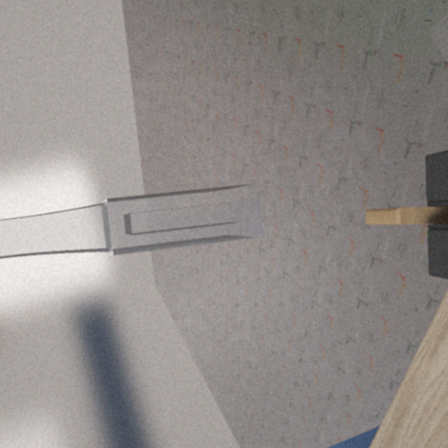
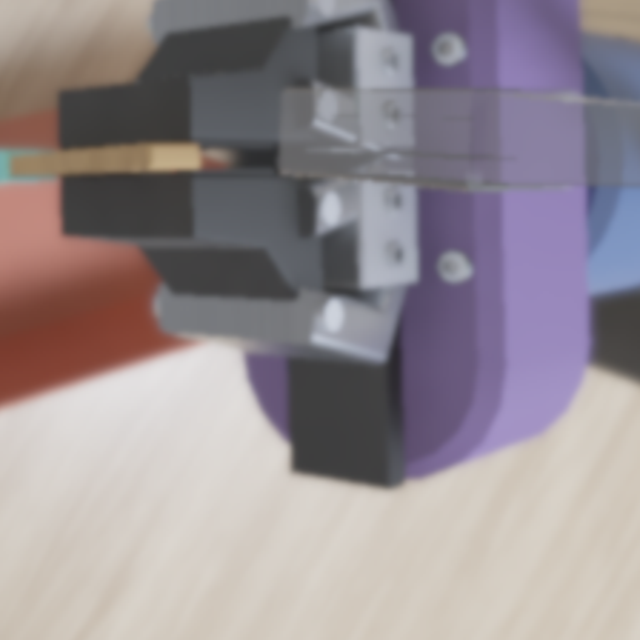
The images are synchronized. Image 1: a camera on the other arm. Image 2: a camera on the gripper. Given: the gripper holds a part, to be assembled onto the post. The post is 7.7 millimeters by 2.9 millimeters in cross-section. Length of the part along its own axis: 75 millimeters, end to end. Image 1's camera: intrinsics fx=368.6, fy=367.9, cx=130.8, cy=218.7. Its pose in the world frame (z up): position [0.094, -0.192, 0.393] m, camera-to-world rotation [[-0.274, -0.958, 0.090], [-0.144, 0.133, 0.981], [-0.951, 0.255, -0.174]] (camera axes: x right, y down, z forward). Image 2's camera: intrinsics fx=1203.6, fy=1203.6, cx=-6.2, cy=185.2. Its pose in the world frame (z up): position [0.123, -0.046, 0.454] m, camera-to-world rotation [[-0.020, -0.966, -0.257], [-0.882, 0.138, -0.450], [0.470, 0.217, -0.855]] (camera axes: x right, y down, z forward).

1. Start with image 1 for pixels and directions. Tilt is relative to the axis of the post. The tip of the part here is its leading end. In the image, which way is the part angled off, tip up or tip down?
Tip up

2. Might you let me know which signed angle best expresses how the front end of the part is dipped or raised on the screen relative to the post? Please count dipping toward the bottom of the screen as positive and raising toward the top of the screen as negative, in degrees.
-5°

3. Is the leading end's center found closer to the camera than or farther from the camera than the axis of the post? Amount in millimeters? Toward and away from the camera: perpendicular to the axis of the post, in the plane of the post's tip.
farther, 0.1 mm
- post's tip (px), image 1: (380, 216)
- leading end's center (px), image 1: (242, 211)
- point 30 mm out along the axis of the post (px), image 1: (225, 219)
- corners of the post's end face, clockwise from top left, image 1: (365, 211), (395, 210), (395, 221), (366, 221)
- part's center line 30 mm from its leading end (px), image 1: (68, 231)
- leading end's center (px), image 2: (329, 131)
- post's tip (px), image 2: (176, 155)
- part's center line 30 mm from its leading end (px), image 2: (590, 142)
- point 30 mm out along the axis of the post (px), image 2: (352, 143)
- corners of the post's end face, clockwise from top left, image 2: (153, 147), (198, 147), (198, 163), (153, 164)
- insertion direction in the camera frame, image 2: [-0.45, 0.02, 0.89]
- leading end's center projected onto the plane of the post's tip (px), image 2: (175, 144)
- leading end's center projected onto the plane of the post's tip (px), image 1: (379, 208)
